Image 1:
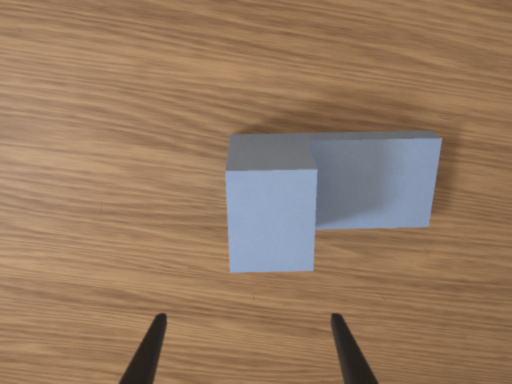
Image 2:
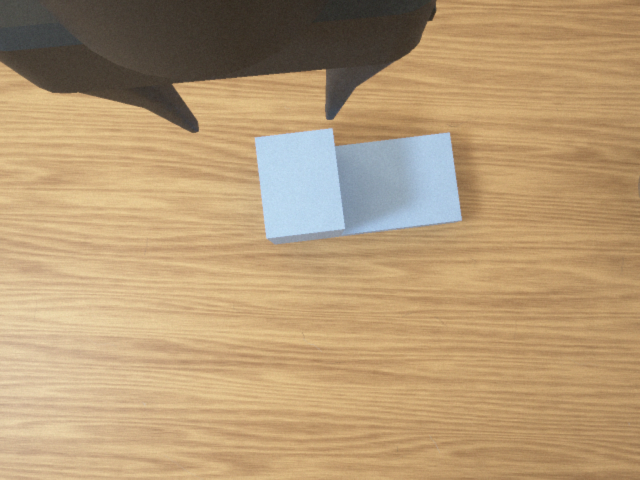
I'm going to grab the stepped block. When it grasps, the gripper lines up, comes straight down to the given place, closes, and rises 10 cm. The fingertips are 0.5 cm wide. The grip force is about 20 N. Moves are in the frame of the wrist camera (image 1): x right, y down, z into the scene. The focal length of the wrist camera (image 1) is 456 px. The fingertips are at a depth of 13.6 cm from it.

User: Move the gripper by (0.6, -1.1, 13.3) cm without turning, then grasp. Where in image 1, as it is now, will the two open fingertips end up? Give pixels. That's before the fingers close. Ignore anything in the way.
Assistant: (221, 237) and (304, 237)

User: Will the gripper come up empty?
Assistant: Yes.
